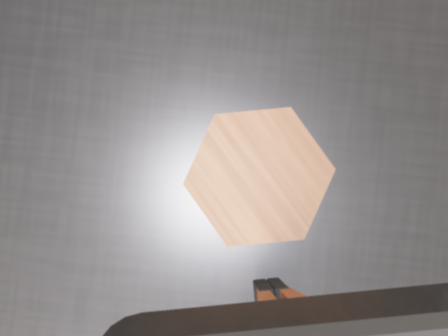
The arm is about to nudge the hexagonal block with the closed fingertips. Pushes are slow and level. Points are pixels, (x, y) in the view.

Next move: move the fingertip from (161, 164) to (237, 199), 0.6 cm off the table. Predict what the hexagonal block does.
It slides, and turns counterclockwise by about 30° (seen from above).
